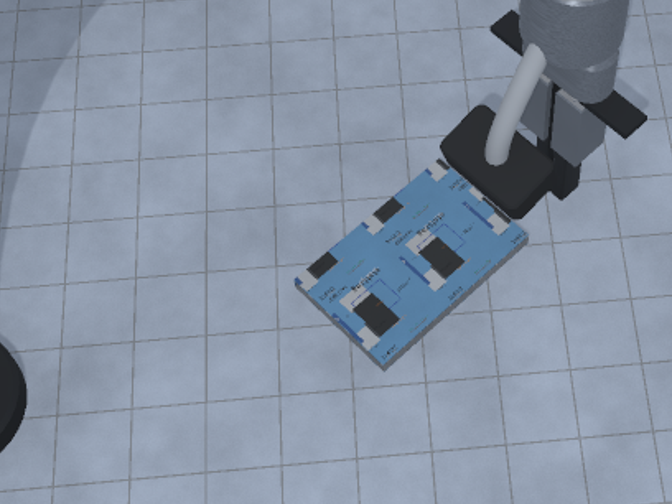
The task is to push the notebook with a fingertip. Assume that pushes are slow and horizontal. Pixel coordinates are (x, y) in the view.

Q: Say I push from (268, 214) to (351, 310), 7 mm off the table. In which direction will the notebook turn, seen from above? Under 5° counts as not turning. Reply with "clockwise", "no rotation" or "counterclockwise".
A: counterclockwise
